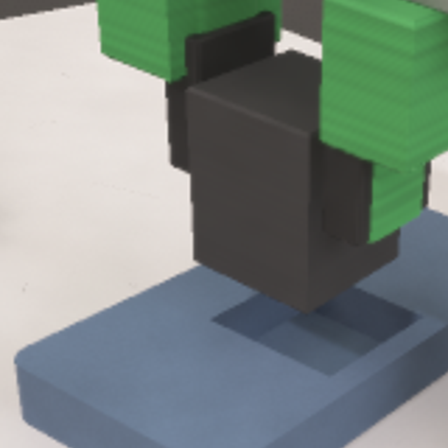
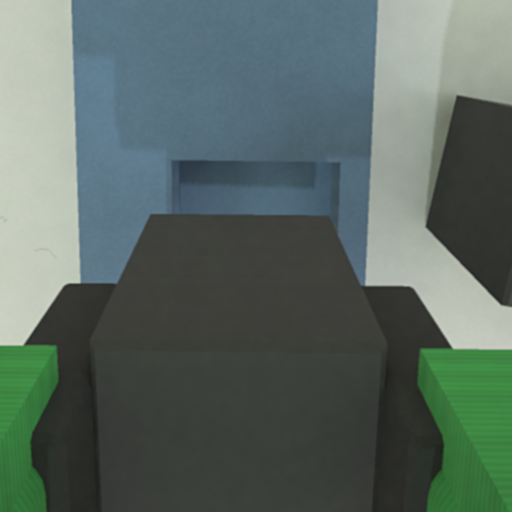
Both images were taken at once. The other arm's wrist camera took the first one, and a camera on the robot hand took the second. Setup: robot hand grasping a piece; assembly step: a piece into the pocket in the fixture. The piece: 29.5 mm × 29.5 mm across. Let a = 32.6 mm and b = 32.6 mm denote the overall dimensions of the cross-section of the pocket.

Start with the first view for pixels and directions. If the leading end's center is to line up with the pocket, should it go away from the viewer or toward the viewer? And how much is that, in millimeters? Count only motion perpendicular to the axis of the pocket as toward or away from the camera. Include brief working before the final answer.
The first view: leading end at [297, 261], pocket at [318, 318]
The second view: leading end at [239, 295], pocket at [254, 242]
Let g be the gap along the axis, d the offset away from the first view's camera, and s the offset to the right in the first view
s ≈ -4.7 mm
In the first view it looks 11.4 mm out along the axis: 0.86 g + 0.51 d + 0.01 s = 11.4
In the second view it looks 8.8 mm out along the axis: 0.35 g - 0.74 d - 0.57 s = 8.8
Solving: g = 14.2 mm, d = -1.5 mm
Answer: away, 1.5 mm
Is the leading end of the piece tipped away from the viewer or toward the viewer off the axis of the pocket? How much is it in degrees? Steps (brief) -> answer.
If it were straight, the piece would be seen about 62° from end-on
It's seen about 59° from end-on
Its tail end leans 62 - 59 = 3° toward the viewer, so its leading end points away from the viewer
Answer: away, 3 deg
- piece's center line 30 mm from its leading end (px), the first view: [299, 126]
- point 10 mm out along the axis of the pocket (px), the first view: [320, 277]
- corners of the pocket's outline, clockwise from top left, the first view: [209, 319], [309, 266], [424, 316], [330, 377]
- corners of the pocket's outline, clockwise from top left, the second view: [171, 159], [340, 162], [334, 321], [172, 318]
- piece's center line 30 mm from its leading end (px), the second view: [237, 422]
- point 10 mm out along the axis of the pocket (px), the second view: [254, 262]
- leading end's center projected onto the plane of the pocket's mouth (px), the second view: [240, 262]
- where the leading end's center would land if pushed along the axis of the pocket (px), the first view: [296, 320]
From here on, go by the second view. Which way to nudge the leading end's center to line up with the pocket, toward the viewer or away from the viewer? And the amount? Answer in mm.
toward, 4.2 mm
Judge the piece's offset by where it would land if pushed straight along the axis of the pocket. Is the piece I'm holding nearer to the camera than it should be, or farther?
It's farther than it should be.
